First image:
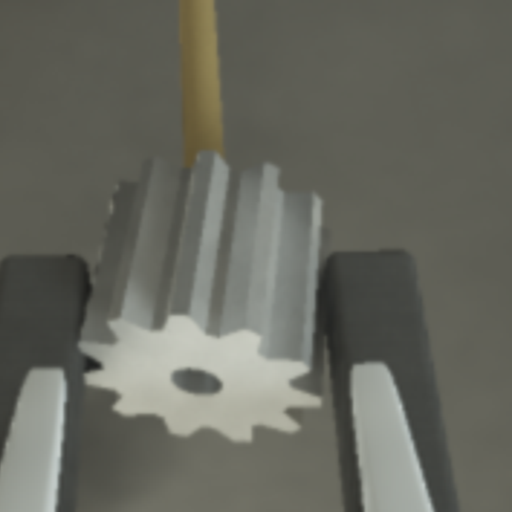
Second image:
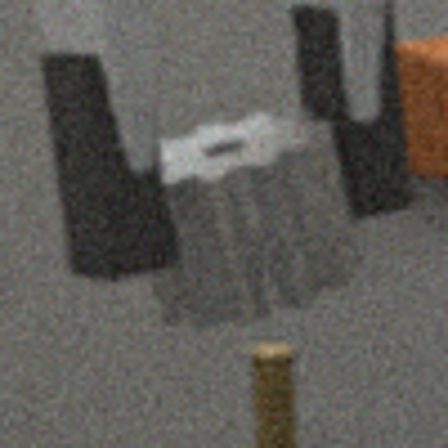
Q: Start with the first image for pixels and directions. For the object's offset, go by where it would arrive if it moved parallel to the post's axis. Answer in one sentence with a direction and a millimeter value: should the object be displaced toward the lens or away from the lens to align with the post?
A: It should be displaced 3.6 mm away from the lens.
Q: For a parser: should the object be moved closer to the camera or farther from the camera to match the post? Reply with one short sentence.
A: It should be moved farther from the camera.
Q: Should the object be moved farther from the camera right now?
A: Yes
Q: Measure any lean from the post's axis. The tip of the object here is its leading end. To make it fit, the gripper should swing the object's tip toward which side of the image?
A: Left
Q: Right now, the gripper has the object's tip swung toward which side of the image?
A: Right
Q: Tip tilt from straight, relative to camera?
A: 4° away from the camera.
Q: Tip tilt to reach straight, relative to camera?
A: 4° toward the camera.
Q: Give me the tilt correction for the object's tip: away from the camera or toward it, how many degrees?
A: Toward the camera, 4°
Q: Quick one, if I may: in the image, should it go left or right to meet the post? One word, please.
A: left
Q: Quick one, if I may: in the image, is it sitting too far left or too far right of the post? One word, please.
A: right
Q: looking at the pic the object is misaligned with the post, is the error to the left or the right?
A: to the right
